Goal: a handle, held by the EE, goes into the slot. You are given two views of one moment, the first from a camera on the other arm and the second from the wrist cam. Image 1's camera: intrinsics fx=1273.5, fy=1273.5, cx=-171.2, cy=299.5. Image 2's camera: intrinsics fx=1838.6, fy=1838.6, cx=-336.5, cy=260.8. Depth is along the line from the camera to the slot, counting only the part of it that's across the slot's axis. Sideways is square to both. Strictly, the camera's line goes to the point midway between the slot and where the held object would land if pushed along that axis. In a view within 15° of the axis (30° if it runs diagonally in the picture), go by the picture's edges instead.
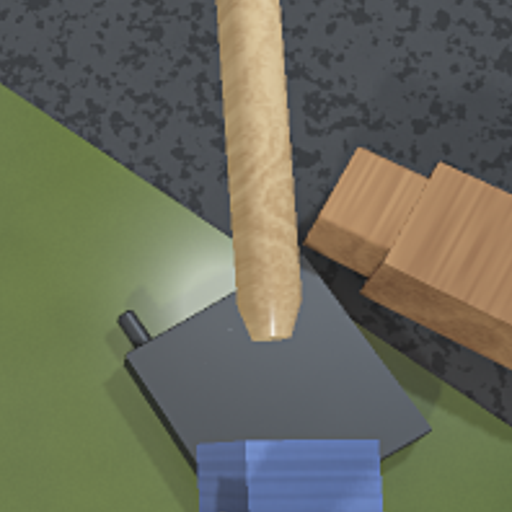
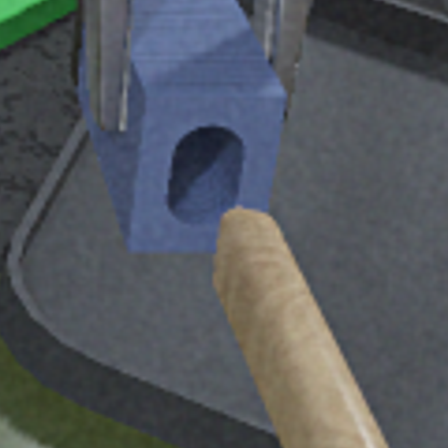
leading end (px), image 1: (271, 338)
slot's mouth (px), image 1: (281, 441)
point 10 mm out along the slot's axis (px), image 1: (276, 351)
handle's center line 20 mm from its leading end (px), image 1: (258, 162)
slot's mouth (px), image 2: (205, 176)
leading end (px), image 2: (234, 234)
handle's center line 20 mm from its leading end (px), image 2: (289, 353)
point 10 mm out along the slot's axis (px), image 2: (226, 227)
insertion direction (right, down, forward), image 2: [0.04, -0.54, 0.84]
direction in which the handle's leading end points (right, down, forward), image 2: [0.02, -0.53, 0.85]
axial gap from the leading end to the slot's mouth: 11.4 mm
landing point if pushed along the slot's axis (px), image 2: (210, 175)
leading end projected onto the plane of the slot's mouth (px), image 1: (277, 441)
